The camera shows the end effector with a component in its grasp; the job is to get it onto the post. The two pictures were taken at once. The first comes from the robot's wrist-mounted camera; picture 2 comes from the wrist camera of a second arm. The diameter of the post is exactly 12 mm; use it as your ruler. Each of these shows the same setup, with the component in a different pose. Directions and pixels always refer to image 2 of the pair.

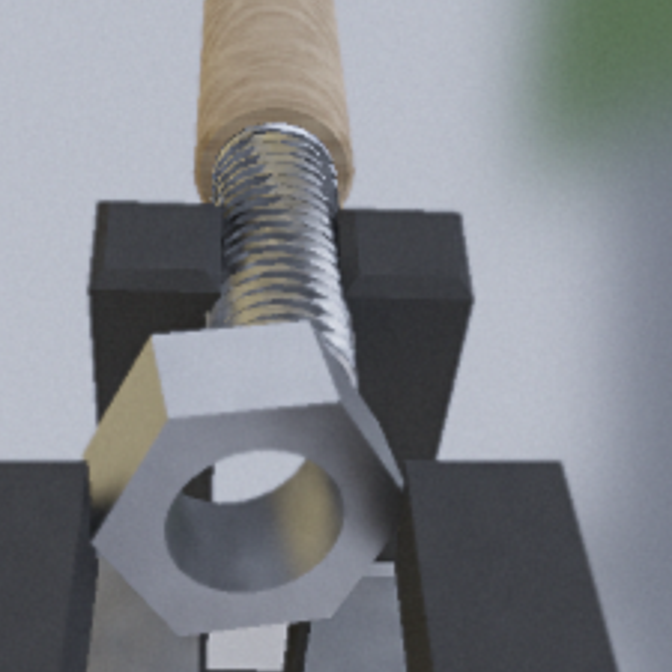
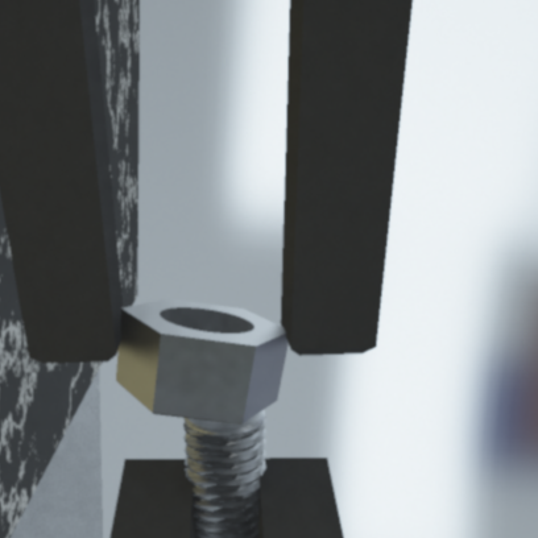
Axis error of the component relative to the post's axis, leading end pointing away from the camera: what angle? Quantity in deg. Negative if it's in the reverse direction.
-4
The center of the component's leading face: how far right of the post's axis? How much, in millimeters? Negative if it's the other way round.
-3.7
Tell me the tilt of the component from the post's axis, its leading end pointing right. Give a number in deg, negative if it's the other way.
-9
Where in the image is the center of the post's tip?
(224, 411)
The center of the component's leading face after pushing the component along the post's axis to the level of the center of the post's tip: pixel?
(198, 415)

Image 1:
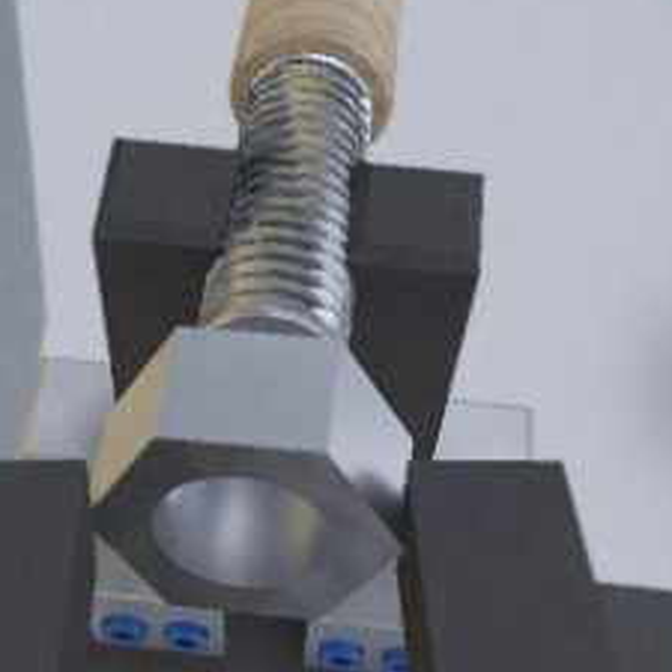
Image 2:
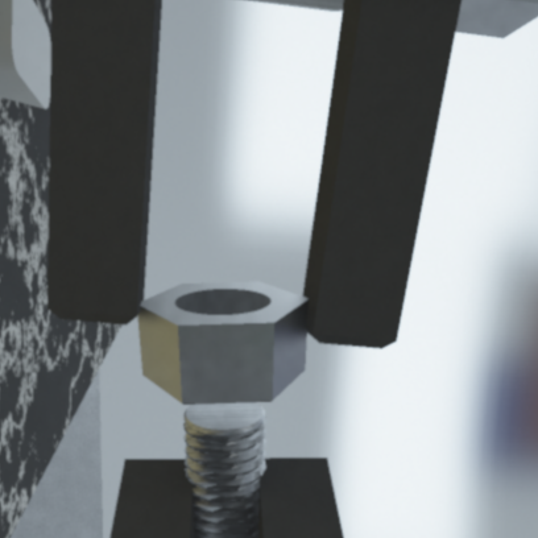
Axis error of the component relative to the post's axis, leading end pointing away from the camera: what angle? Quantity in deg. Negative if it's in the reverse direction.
0
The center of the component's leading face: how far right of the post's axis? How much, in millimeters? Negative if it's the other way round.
0.1
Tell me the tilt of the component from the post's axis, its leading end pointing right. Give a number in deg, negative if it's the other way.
0
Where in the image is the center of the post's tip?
(224, 411)
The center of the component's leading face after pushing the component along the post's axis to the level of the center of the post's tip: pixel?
(224, 411)
